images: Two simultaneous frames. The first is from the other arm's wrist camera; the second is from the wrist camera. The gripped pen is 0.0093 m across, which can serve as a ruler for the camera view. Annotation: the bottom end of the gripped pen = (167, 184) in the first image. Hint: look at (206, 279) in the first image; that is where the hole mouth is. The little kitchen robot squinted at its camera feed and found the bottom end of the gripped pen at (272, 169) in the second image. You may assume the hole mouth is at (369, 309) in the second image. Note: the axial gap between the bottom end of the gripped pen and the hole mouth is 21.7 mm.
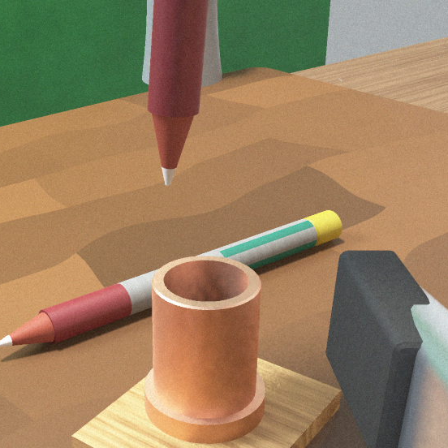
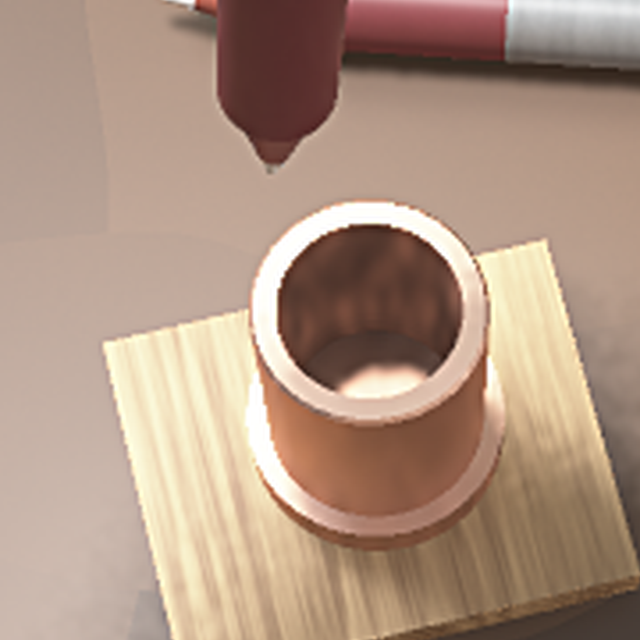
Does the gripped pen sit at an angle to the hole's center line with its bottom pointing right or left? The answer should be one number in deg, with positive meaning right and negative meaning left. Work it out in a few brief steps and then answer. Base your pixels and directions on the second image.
Bottom at (272, 169)
20 mm back along its center line: (279, 48)
If it were straight, that would be at (254, 45)
The difference has a component of 24.1 px right
At about 13.58 px/mm, that's 24.1 / 13.58 = 1.8 mm
Its back end leans asin(1.8 / 20) = 5° that way, so its bottom points left
Answer: -5
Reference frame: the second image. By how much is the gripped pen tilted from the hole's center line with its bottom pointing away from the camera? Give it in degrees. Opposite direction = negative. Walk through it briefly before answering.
If it were straight, the gripped pen would be seen about 27° from end-on
It's seen about 26° from end-on
Its back end leans 27 - 26 = 1° towards the camera, so its bottom points away from the camera
Answer: 1
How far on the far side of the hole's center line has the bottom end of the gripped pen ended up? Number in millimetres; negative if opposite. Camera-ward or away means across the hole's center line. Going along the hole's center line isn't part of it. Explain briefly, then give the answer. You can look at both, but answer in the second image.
The second image: bottom at (272, 169), hole at (369, 309)
The first image: bottom at (167, 184), hole at (206, 279)
Let g be the gap along the axis, d the offset away from the second image's camera, and s the offset to the right in the second image
s ≈ -7.0 mm
In the second image it looks 11.8 mm out along the axis: 0.4 g + 0.92 d + 0.04 s = 11.8
In the first image it looks 17.6 mm out along the axis: 0.87 g + 0.32 d + 0.37 s = 17.6
Solving: g = 21.9 mm, d = 3.6 mm
Answer: 3.6
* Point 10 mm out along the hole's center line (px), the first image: (206, 235)
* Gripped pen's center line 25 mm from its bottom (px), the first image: (177, 49)
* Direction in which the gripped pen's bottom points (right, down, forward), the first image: [-0.04, 0.91, 0.40]
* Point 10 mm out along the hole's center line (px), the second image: (366, 262)
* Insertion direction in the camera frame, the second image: [-0.01, 0.25, 0.97]
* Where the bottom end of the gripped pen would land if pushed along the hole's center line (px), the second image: (288, 279)
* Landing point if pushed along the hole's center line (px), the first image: (168, 286)
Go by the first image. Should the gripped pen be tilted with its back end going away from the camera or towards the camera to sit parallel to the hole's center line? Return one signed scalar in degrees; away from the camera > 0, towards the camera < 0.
-3
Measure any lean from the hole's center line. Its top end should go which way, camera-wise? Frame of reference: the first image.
Toward the camera.
